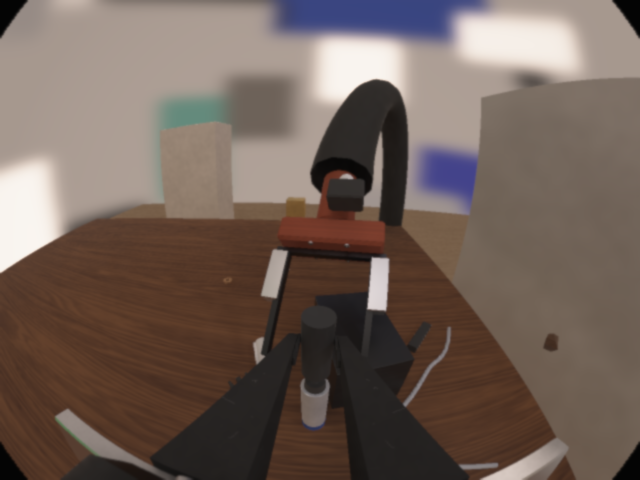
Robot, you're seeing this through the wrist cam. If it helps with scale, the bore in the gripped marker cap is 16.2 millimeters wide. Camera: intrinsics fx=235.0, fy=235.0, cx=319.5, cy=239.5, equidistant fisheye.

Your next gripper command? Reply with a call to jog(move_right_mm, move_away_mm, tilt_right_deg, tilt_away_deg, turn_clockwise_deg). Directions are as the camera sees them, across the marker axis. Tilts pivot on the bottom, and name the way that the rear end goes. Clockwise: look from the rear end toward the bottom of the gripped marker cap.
jog(-0.1, 0.0, -1, 0, 0)
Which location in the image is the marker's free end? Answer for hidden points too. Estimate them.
(315, 375)
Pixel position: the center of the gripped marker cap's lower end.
(315, 370)
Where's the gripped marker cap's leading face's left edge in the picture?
(301, 369)
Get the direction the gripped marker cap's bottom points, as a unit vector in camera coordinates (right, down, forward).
[-0.05, 0.93, 0.37]
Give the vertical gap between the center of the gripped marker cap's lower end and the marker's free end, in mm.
6.0 mm
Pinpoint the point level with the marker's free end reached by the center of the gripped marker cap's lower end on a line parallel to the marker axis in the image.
(315, 375)
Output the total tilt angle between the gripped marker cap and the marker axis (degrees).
1 deg
